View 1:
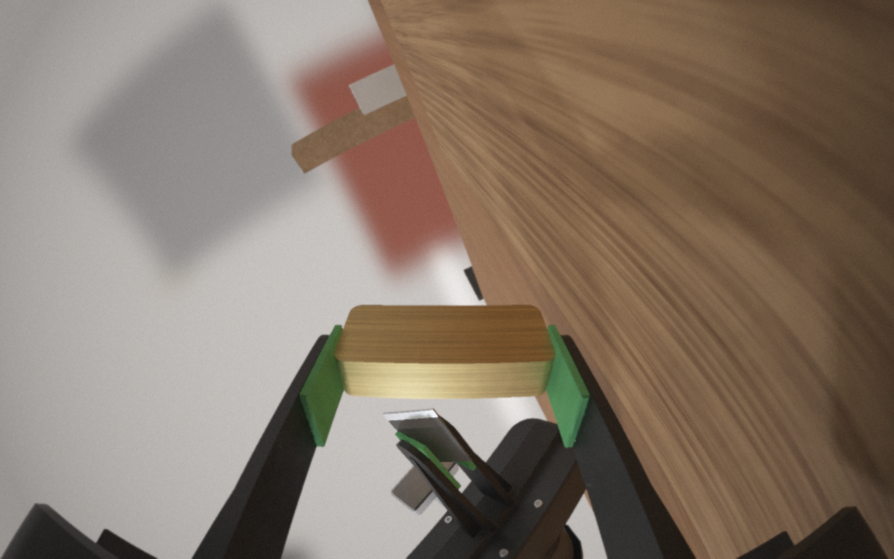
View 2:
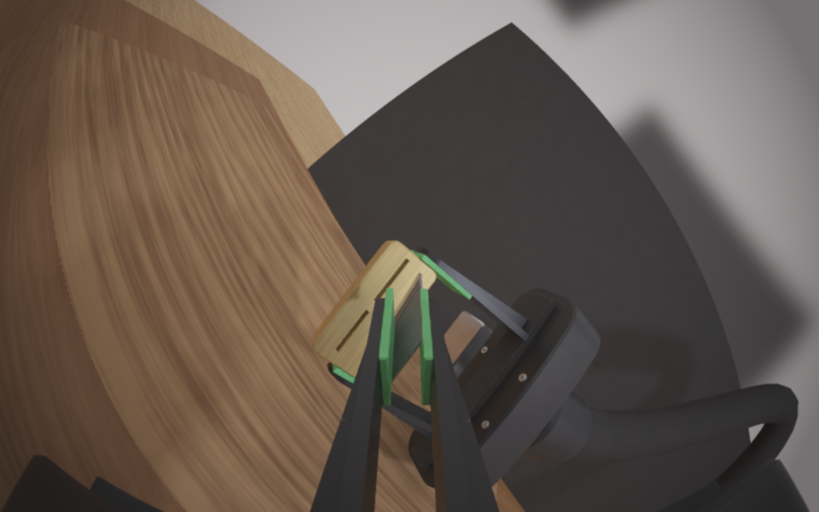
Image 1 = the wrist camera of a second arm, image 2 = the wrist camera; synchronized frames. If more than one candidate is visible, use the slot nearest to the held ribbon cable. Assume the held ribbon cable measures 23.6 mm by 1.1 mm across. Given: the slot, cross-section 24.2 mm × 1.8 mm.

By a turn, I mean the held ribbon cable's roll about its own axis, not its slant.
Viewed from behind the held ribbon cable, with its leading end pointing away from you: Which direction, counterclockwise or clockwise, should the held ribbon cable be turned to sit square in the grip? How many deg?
counterclockwise, 28°
